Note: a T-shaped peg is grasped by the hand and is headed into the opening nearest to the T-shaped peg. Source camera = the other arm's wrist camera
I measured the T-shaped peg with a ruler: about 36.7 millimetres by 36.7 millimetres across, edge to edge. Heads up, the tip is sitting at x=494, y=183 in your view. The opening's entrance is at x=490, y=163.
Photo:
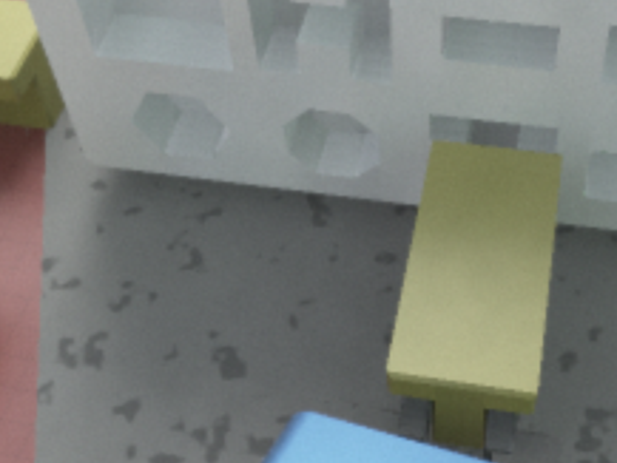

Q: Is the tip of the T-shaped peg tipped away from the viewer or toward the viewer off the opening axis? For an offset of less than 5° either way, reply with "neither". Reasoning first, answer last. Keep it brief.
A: Tip at x=494, y=183
50 mm back along its center line: x=472, y=330
If it were straight, that would be at x=472, y=325
The difference has a component of 4.6 px away from the viewer
At about 1.98 px/mm, that's 4.6 / 1.98 = 2.3 mm
Its back end leans asin(2.3 / 50) = 3° that way, so its tip points toward the viewer
So: neither
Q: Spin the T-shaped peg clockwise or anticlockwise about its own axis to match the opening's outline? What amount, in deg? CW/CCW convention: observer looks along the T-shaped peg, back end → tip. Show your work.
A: Across its tip, its midline runs from x=437, y=176 to x=552, y=190
Matched to the opening, that would run from x=437, y=176 to x=552, y=190
So it's rolled about 0°
So: 0°
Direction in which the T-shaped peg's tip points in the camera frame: [0.18, -0.80, 0.58]
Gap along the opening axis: 7.4 mm
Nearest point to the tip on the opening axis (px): x=487, y=182
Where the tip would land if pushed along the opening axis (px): x=497, y=164
